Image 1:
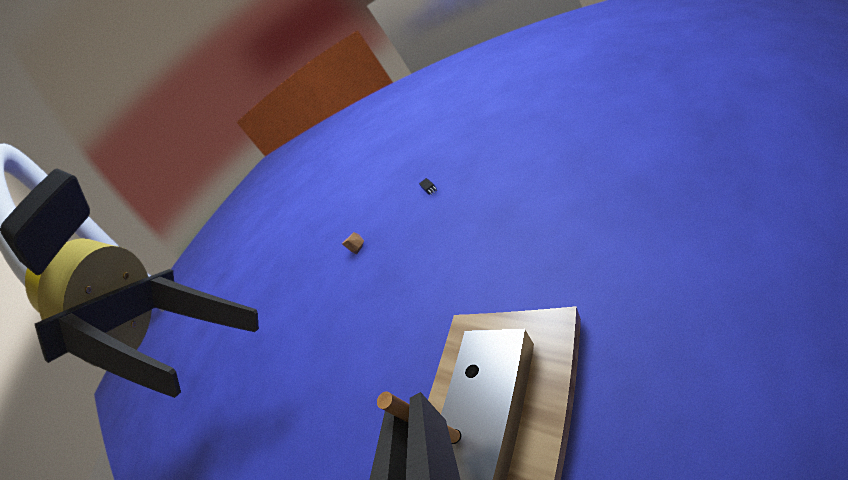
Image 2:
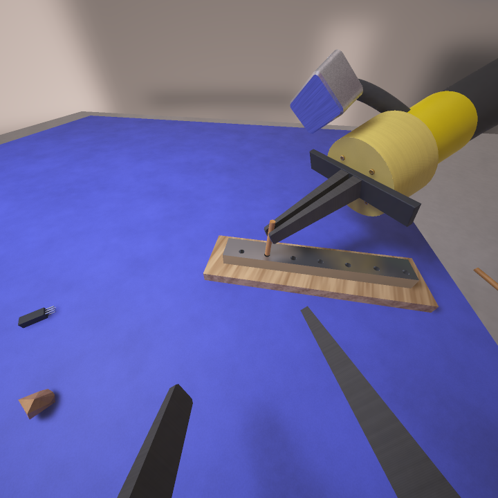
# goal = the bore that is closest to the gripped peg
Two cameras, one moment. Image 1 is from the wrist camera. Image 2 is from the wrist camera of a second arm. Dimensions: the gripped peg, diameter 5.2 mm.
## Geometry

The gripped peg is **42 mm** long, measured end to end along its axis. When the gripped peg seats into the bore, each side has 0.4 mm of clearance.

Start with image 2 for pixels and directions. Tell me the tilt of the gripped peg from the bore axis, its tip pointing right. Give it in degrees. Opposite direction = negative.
-2
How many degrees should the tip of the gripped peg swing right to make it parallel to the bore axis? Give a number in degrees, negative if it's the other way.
2
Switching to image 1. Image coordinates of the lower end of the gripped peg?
(453, 436)
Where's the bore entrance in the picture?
(453, 436)
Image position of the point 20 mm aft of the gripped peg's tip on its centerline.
(425, 422)
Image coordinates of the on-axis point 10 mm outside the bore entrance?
(441, 429)
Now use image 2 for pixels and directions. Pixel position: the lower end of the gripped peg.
(267, 253)
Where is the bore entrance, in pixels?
(267, 254)
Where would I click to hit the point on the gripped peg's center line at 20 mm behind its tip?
(269, 239)
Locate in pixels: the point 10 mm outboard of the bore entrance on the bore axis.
(267, 248)
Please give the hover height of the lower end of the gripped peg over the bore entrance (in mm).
1.1
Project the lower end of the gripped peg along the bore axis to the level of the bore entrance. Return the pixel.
(267, 254)
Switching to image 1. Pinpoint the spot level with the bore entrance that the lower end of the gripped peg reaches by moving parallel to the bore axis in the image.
(454, 437)
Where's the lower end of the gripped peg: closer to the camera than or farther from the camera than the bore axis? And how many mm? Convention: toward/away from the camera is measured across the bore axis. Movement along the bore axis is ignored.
0.4 mm closer
